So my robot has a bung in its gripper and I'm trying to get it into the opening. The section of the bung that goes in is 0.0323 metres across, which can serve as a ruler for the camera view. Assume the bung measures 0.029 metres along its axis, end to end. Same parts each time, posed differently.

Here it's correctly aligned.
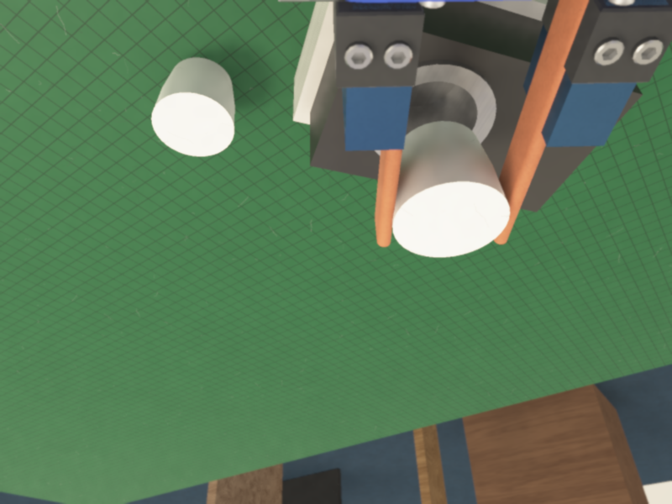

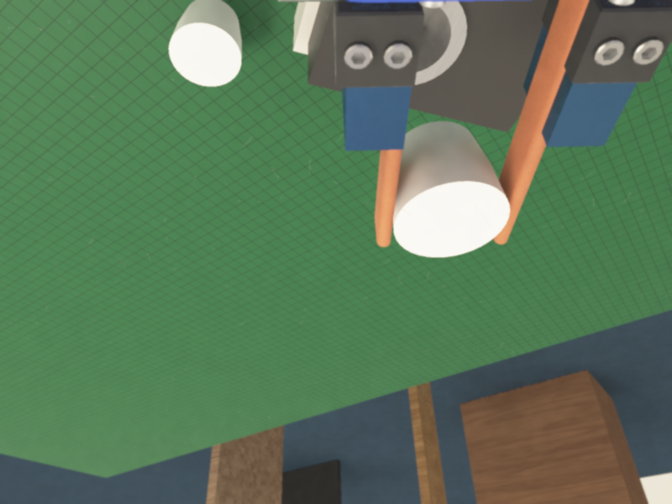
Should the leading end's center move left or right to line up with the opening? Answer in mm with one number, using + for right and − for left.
0.1
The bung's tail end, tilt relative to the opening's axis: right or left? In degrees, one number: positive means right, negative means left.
2
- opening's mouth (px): (410, 38)

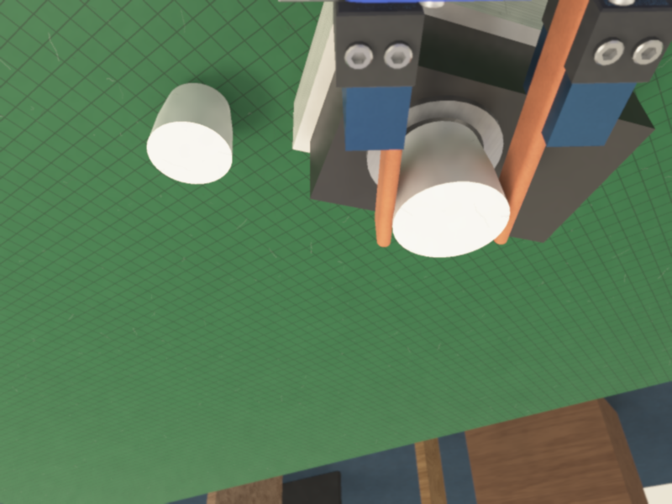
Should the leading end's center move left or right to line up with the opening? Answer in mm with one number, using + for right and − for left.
-0.8
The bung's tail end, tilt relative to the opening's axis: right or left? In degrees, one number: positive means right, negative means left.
0
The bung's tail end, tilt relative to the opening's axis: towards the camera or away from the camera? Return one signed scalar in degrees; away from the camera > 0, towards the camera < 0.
0
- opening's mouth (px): (434, 156)
